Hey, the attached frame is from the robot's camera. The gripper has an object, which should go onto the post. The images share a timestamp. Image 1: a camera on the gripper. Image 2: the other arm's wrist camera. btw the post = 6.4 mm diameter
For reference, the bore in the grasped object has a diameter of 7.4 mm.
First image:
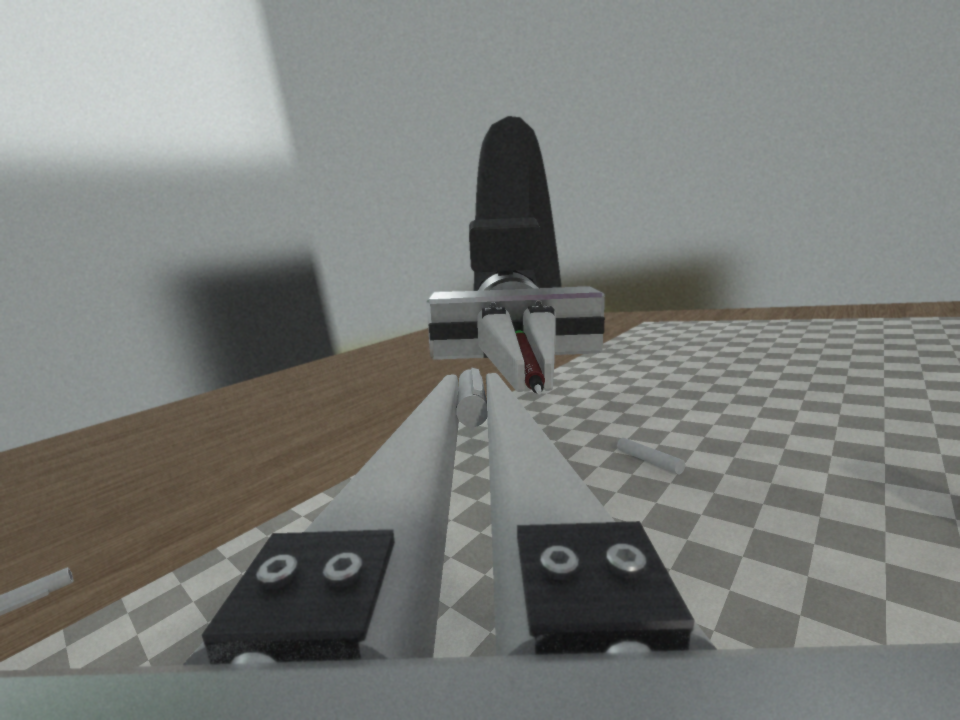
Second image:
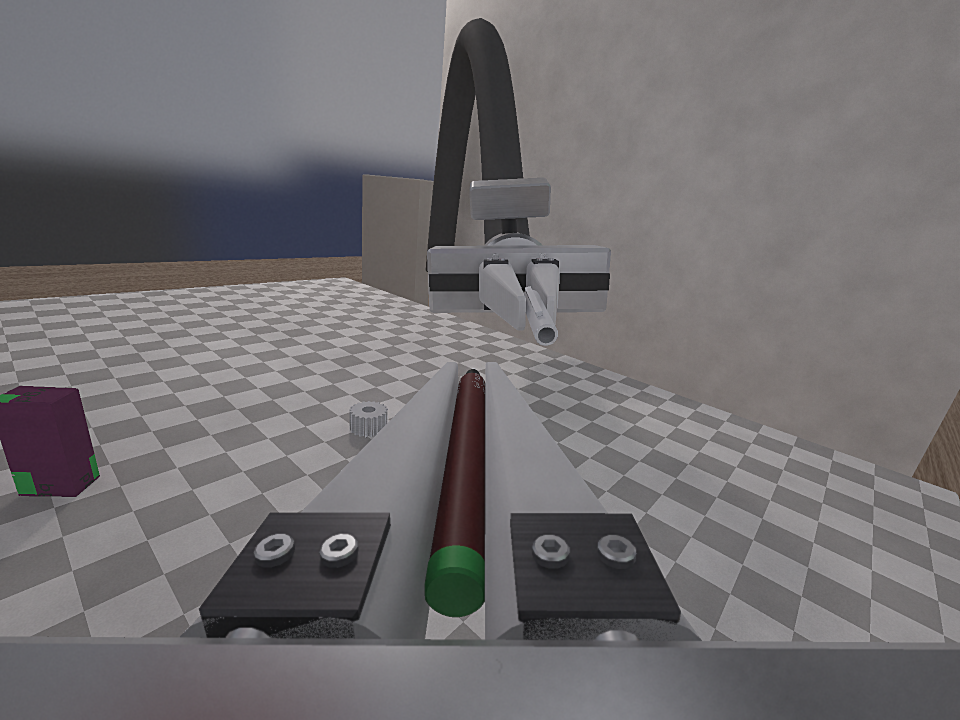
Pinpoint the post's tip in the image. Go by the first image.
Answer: (539, 392)
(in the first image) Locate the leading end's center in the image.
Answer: (470, 380)
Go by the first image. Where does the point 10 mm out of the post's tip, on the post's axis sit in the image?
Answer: (542, 400)
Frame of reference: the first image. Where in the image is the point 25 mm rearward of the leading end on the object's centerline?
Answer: (471, 393)
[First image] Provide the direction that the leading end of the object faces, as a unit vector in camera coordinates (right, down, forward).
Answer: [-0.03, -0.14, 0.99]
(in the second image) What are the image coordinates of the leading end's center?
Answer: (546, 335)
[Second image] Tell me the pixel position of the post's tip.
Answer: (473, 370)
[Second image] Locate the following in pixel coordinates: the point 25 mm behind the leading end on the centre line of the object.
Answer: (537, 315)
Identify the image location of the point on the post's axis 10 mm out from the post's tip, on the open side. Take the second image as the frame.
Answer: (474, 362)
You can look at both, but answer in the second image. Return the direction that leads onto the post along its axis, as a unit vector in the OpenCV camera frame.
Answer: [-0.01, 0.30, -0.95]
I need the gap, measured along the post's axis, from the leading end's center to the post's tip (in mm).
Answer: 12.8
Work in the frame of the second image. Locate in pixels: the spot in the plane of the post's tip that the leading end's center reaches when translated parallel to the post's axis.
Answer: (550, 343)
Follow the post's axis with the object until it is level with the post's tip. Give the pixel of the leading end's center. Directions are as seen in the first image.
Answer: (471, 371)
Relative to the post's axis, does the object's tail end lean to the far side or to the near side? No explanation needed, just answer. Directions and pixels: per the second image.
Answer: near side
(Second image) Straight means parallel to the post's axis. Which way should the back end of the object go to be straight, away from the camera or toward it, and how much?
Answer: Away from the camera, 8 degrees.
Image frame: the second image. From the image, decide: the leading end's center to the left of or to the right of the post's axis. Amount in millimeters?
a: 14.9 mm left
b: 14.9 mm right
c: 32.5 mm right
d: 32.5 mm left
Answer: c
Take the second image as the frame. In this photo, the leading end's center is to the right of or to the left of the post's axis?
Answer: right
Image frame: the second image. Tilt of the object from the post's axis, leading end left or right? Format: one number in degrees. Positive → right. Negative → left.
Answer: 1
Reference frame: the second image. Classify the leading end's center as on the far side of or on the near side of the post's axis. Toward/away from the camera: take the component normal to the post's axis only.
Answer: near side
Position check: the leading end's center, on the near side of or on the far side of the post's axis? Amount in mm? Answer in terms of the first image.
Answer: 15.3 mm to the near side
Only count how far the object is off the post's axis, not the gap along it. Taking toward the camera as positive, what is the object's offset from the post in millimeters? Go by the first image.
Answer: 15.3 mm
